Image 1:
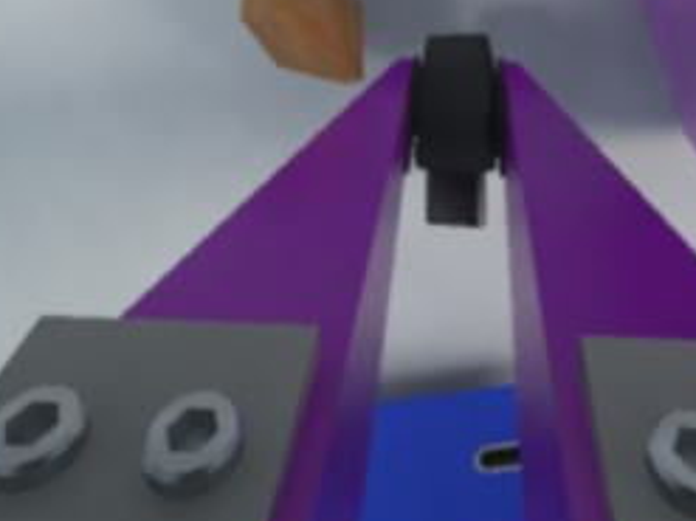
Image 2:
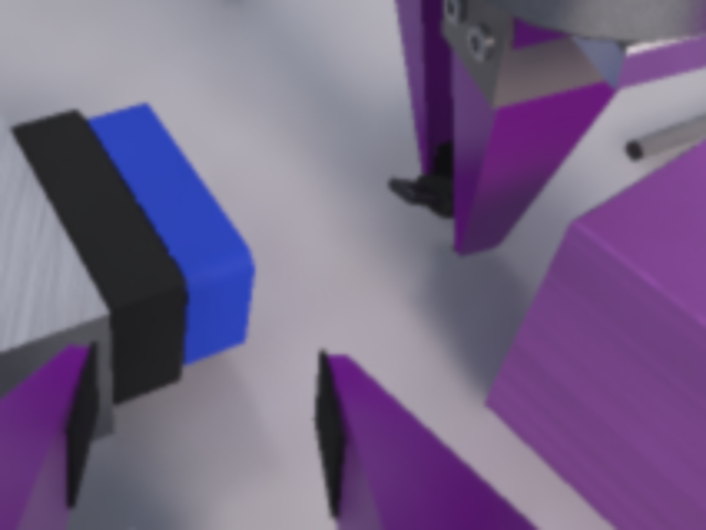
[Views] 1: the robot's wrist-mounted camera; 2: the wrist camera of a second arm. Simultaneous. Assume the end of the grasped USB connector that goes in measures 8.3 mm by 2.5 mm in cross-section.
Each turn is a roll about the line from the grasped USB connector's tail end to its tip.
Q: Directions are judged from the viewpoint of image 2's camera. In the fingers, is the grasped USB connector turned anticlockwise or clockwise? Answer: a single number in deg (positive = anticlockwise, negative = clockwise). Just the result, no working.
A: 20
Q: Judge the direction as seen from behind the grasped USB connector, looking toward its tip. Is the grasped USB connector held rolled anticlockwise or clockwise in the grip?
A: clockwise
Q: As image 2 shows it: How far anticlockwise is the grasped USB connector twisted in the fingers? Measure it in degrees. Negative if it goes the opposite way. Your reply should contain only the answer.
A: 20
